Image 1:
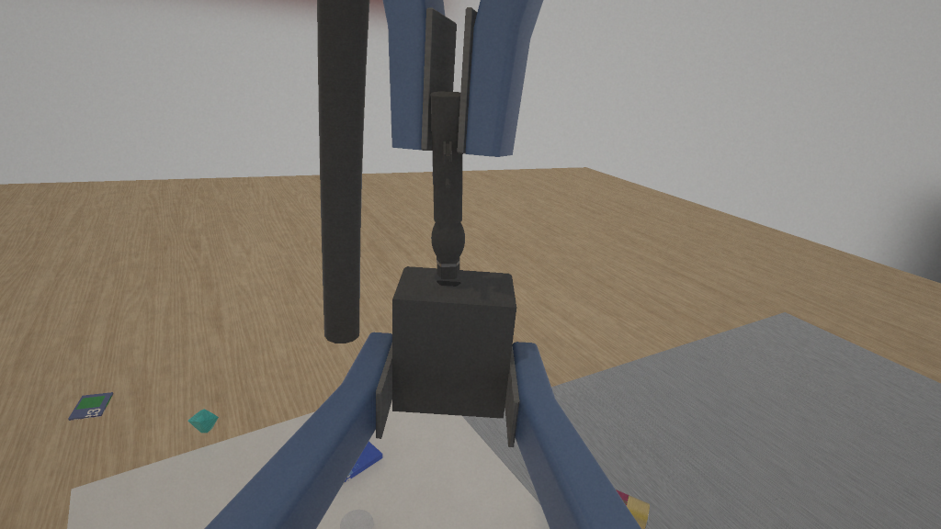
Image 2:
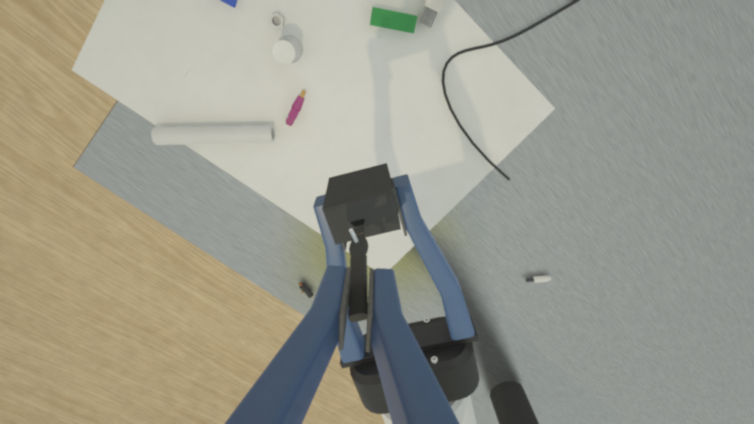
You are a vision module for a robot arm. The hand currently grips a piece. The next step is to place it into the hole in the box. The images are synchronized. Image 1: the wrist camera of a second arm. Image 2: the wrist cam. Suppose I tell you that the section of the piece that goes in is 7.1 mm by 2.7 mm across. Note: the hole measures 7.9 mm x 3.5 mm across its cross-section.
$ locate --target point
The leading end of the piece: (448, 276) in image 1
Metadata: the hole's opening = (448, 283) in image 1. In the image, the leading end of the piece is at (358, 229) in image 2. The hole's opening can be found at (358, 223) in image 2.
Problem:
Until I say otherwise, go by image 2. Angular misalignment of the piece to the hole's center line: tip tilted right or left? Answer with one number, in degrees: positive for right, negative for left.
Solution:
-0.7
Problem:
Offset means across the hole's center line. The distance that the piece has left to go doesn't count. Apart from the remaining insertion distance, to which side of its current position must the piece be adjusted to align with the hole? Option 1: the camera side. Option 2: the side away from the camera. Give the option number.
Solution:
1
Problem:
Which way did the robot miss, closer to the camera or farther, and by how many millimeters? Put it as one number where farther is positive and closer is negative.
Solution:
+2.0 mm
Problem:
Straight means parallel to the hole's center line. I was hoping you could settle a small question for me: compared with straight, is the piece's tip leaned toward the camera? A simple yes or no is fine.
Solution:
Yes
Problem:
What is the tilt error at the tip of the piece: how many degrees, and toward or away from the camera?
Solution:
10.5° toward the camera
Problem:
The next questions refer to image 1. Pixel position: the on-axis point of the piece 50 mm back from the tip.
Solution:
(447, 112)
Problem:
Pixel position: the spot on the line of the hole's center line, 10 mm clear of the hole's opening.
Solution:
(450, 254)
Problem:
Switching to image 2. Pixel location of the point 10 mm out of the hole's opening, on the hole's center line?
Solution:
(357, 232)
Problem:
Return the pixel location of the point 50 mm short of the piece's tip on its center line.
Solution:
(358, 308)
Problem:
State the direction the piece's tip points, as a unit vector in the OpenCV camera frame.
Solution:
[-0.03, -0.63, 0.78]
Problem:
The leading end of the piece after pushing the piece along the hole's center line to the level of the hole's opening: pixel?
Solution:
(359, 226)
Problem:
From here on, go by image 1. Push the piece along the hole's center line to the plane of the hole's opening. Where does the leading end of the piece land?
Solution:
(447, 286)
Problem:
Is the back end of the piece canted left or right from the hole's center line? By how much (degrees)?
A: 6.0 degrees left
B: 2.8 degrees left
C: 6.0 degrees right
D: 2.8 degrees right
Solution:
B
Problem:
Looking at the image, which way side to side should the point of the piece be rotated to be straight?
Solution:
Left
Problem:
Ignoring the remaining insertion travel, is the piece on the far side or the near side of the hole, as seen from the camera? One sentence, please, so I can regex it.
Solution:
It is on the near side.
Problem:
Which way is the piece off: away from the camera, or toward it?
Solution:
toward
